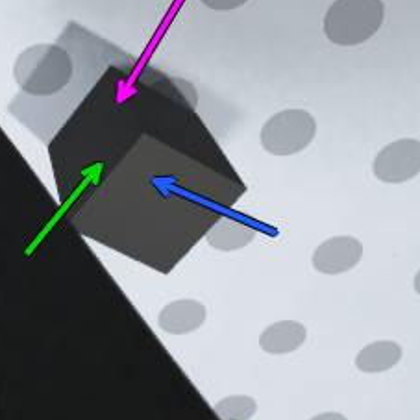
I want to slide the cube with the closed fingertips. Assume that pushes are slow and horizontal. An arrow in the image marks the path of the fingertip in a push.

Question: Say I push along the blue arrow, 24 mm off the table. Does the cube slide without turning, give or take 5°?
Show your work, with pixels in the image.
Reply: The push goes from (274, 232) to (155, 180).
In the image, it goes mostly left.
The center of mass is at (137, 165). Projected to the push's height, it's at (141, 176).
The push's line passes through the center of mass.
Pushing left, through the center of mass, slides it with almost no turn.
Answer: Yes.
